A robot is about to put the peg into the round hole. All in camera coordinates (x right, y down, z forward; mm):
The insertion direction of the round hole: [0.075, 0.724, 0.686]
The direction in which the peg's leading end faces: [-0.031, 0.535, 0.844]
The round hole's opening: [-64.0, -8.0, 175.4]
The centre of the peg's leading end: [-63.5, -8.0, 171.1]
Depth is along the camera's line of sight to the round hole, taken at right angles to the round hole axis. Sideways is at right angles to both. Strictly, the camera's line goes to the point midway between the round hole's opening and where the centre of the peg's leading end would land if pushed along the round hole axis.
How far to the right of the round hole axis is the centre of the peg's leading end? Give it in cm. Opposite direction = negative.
-0.08

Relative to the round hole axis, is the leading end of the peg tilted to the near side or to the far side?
far side

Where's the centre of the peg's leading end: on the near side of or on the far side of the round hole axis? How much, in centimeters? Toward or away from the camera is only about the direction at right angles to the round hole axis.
near side, 0.31 cm
